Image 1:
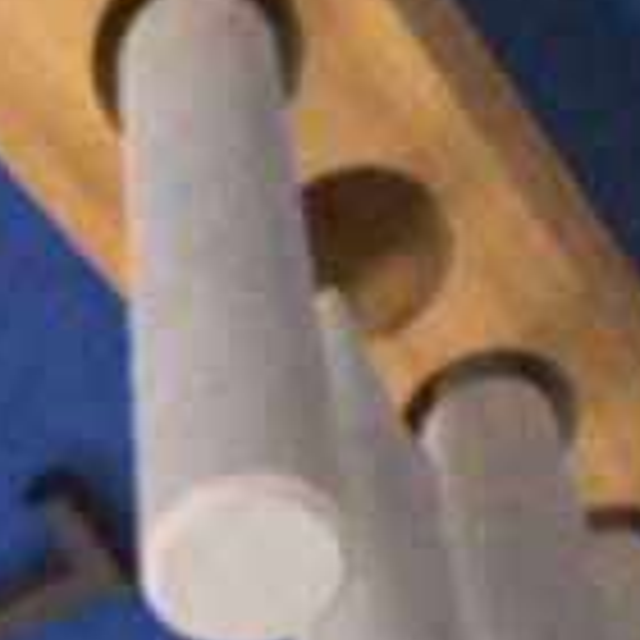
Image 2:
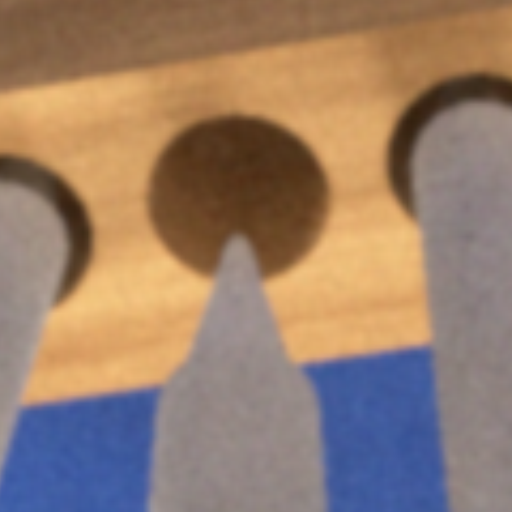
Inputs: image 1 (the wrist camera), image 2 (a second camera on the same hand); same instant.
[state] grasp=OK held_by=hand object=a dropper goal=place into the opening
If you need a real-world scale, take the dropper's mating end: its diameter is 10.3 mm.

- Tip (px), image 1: (330, 299)
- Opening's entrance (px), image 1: (353, 260)
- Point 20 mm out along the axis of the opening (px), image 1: (378, 386)
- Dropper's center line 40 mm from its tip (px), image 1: (376, 611)
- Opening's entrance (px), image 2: (238, 200)
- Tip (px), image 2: (238, 246)
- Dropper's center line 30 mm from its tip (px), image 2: (237, 447)
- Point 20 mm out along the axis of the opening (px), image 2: (225, 308)
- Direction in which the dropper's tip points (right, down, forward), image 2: [0.00, -0.26, 0.97]
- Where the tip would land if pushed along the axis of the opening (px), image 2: (240, 226)
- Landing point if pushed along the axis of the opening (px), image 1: (326, 276)
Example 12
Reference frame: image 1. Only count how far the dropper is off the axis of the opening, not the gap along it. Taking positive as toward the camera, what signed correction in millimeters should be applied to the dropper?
+0.8 mm
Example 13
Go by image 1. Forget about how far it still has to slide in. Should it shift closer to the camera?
Yes
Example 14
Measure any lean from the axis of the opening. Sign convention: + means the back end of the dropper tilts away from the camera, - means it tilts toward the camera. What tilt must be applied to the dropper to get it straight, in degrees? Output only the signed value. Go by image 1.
-3
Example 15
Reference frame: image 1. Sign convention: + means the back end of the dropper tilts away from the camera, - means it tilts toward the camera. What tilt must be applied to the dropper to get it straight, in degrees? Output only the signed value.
-3
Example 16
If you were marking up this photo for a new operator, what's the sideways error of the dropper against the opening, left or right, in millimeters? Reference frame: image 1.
Left, 2.6 mm
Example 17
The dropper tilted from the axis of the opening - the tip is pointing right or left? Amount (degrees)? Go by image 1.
Right, 1°
